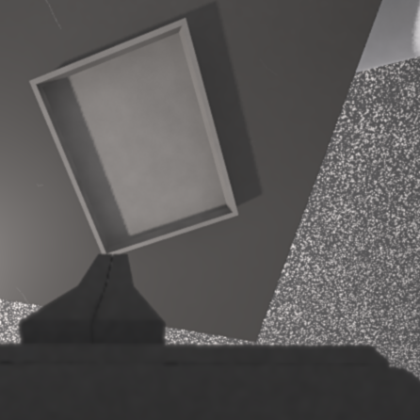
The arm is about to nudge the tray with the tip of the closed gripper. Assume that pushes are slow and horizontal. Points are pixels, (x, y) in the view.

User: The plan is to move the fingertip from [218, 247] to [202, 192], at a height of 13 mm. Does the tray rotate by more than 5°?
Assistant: Yes
